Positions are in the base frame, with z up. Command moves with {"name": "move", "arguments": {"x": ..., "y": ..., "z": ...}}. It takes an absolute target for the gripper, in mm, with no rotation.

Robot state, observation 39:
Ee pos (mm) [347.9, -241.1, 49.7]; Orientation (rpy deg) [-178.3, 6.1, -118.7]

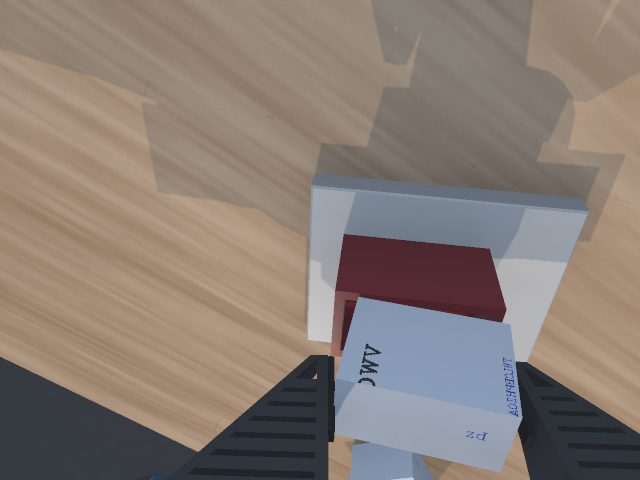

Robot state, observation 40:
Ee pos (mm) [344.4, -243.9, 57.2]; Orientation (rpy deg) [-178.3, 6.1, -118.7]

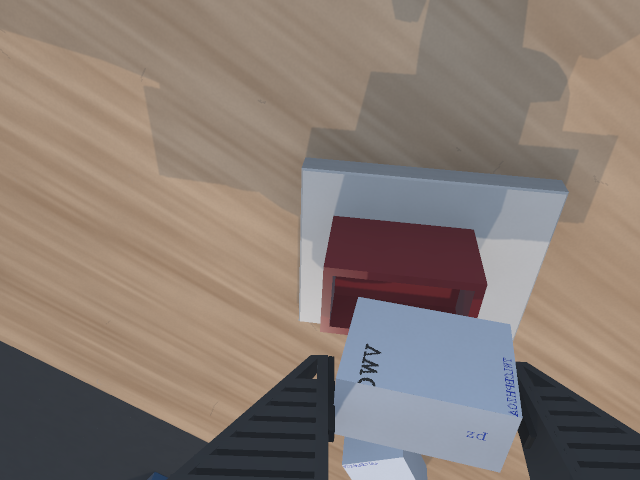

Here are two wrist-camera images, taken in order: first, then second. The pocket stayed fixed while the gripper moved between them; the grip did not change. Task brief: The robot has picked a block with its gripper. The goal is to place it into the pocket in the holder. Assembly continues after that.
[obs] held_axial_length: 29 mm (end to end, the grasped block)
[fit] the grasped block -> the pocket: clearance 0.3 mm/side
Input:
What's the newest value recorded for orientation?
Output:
[-178.3, 6.1, -118.7]
